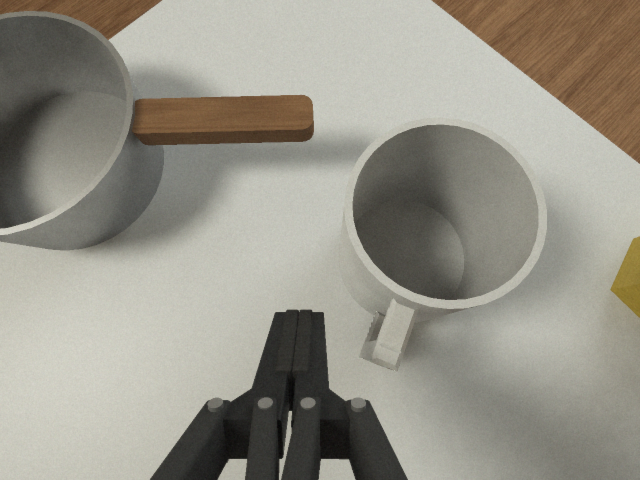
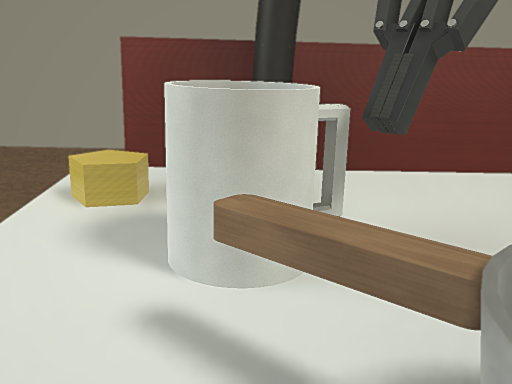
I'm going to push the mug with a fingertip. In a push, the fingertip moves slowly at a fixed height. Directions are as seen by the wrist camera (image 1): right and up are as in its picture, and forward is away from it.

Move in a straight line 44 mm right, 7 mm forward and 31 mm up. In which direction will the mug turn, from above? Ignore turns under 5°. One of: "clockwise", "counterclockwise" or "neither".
neither

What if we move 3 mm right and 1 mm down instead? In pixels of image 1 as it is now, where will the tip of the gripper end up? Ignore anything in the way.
[306, 328]

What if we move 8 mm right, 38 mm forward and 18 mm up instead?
[317, 278]
